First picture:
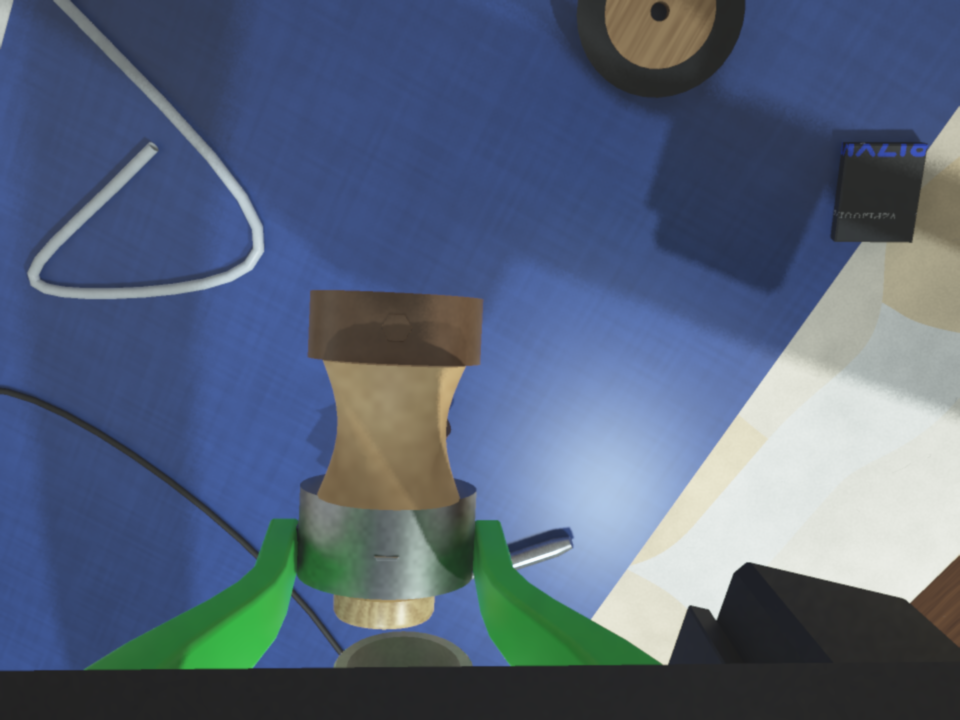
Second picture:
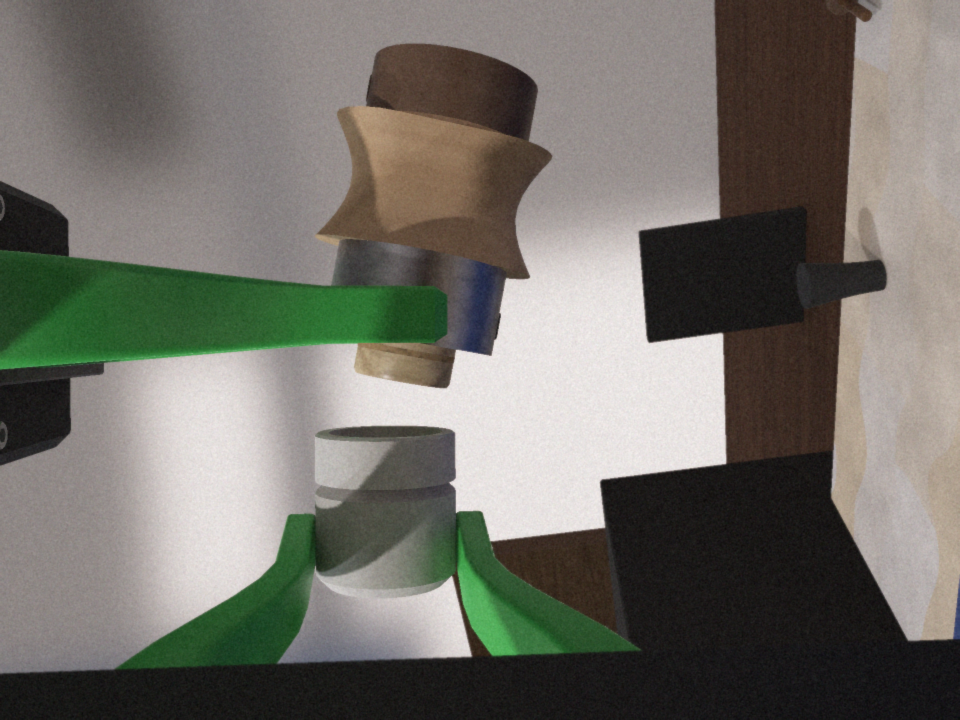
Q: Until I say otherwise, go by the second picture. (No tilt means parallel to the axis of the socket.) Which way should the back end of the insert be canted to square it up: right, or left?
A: It should be canted left.
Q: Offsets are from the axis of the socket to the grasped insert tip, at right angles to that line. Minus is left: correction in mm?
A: -3 mm
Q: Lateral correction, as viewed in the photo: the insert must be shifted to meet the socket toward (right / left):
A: Left
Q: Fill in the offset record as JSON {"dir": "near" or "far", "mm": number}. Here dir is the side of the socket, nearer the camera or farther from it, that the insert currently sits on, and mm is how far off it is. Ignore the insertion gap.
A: {"dir": "far", "mm": 4}
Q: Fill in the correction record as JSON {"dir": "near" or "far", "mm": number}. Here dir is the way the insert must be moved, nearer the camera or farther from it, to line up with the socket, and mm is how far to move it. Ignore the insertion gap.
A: {"dir": "near", "mm": 4}
